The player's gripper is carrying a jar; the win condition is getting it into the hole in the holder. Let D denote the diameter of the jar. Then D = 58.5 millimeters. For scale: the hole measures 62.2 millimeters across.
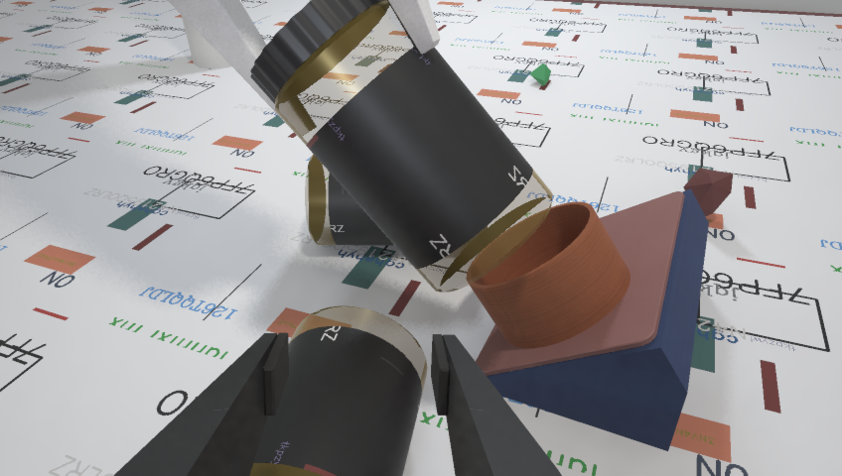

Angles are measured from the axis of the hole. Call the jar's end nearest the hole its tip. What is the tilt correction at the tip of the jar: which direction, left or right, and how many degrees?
Left, 8°
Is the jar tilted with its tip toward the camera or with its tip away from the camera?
It's tilted 3° with its tip toward the camera.
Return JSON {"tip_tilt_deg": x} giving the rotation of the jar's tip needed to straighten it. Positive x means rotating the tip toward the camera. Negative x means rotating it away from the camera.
{"tip_tilt_deg": -3}
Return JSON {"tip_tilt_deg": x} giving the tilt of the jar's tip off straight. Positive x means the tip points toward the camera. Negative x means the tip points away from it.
{"tip_tilt_deg": 3}
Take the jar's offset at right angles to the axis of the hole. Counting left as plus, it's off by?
12 mm
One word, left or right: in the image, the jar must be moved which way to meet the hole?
right
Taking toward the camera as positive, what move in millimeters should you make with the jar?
-42 mm
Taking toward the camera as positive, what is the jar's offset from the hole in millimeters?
42 mm
